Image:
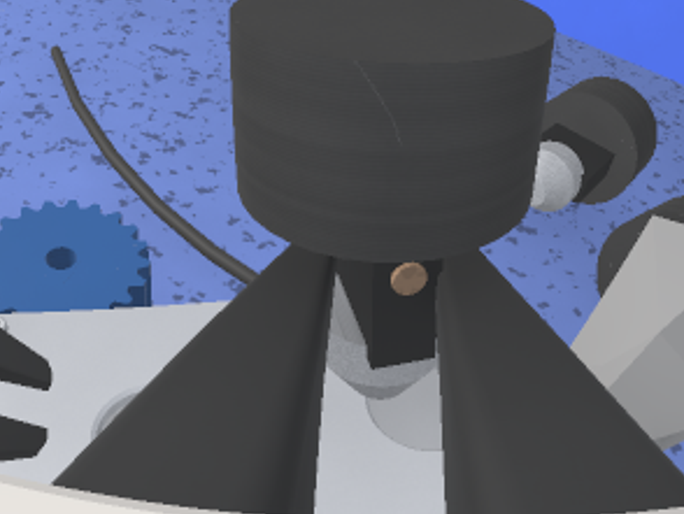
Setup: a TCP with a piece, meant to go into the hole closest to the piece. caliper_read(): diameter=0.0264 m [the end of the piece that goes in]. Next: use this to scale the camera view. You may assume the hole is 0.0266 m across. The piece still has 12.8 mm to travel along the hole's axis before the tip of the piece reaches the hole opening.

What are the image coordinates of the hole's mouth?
[425, 400]

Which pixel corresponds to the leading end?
[379, 379]

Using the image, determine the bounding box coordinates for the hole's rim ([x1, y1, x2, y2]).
[369, 357, 481, 447]

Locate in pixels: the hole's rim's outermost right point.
[481, 411]

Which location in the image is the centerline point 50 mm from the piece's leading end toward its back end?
[385, 176]

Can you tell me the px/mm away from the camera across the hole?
3.3

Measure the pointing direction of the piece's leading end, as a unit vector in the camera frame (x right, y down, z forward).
[-0.08, 0.91, 0.41]

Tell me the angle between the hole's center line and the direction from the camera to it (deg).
37°

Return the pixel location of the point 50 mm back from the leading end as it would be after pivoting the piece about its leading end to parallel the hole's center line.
[411, 199]

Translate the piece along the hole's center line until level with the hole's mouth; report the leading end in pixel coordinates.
[373, 411]

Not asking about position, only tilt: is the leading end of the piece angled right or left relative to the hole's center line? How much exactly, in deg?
Right, 6°

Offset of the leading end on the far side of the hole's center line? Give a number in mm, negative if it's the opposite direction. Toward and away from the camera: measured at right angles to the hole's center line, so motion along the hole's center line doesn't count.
-6.5

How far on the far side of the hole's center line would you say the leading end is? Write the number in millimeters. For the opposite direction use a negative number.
-6.5

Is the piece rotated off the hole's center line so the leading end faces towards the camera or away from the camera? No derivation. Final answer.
Towards

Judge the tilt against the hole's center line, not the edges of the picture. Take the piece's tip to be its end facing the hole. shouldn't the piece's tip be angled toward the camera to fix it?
no
